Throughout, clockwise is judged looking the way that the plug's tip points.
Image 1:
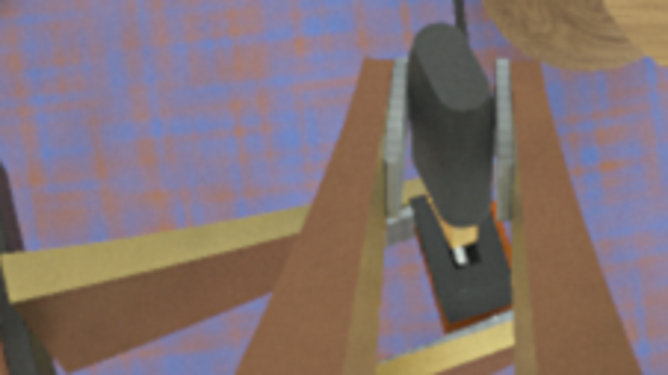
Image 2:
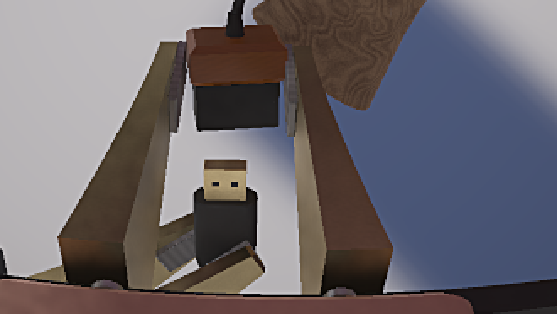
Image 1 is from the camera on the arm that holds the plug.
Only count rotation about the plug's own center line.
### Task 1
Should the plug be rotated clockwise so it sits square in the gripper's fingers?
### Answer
yes
